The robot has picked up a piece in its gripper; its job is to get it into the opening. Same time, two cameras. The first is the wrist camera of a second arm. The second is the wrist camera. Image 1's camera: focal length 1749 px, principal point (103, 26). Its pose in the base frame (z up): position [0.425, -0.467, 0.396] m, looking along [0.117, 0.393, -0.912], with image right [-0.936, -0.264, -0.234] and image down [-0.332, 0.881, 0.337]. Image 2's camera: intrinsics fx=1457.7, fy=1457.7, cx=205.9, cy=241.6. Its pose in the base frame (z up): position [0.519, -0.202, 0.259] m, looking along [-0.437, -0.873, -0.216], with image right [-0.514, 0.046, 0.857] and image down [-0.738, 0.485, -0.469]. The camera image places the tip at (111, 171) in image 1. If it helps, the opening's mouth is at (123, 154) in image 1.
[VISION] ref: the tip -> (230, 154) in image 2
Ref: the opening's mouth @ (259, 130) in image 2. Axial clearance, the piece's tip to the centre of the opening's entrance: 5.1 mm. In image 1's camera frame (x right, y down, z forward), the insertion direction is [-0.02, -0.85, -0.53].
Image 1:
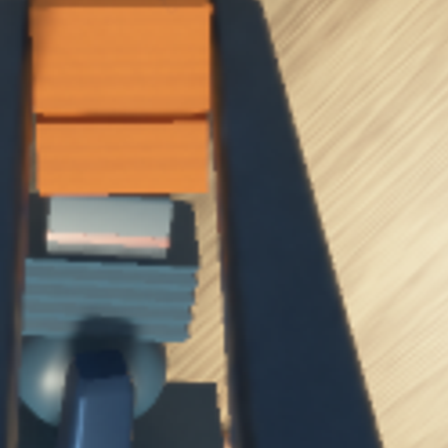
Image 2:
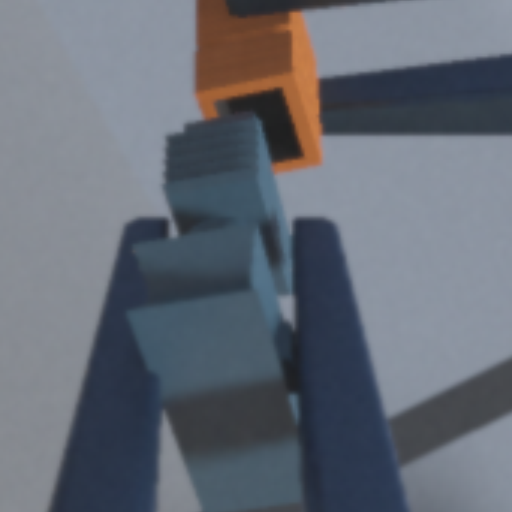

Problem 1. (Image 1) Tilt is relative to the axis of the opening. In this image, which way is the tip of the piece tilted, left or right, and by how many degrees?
Right, 6 degrees

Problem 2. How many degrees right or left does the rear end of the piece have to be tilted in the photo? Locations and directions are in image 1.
6° right.

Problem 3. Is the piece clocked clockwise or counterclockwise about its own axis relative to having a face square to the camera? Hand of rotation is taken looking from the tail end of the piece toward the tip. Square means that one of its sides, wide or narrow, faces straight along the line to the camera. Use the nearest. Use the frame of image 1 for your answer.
Clockwise

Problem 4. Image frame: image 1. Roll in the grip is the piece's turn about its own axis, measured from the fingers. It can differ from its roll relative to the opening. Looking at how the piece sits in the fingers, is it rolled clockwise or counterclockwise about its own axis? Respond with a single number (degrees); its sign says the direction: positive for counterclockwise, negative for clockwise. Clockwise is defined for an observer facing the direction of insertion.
13

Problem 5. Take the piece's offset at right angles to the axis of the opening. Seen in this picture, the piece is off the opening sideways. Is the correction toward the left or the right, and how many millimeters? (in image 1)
Toward the right, 1 mm

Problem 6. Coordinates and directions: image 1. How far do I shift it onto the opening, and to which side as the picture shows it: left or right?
1 mm to the right

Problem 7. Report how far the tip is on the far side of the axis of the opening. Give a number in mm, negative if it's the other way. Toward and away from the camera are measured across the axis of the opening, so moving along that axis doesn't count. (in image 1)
4

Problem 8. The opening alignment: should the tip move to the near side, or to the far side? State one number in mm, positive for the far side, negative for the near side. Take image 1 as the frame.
-4

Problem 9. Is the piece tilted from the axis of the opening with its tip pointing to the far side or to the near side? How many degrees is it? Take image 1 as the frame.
1° to the far side

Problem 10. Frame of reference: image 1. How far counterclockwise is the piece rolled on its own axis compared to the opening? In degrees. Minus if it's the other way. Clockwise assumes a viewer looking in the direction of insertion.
-2
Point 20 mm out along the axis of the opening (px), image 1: (125, 298)
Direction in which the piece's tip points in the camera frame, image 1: [0.09, -0.86, -0.51]
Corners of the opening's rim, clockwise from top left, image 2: (212, 101), (282, 86), (305, 157), (238, 171)
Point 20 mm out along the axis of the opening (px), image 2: (261, 237)
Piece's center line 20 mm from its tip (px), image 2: (229, 252)
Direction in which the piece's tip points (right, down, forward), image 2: [0.02, -0.65, 0.76]
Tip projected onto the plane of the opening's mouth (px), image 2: (230, 128)
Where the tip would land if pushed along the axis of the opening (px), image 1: (110, 134)

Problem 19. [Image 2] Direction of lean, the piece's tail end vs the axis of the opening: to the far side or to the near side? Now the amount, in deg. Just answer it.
6° to the near side

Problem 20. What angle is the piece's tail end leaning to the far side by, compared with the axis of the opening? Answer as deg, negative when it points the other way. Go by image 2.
-6
